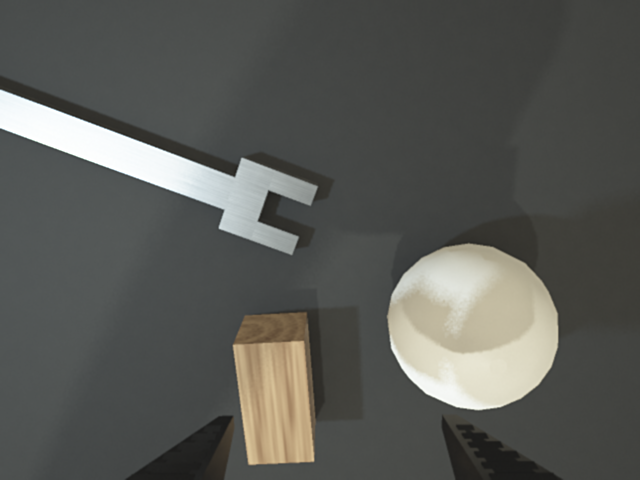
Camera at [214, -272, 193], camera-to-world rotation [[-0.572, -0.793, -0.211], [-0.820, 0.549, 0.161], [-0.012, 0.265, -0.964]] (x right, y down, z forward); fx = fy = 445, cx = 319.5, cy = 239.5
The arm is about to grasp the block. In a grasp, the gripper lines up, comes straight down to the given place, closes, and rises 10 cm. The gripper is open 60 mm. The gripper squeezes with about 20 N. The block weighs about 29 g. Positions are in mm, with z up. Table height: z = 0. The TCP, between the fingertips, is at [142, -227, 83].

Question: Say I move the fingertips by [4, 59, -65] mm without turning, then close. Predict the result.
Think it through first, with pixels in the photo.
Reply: Open fingertips: [152, 383] and [285, 382]
Their height above the table: 18 mm
Way in: a finger hits the block at [283, 390].
Answer: A finger hits the block on the way in.
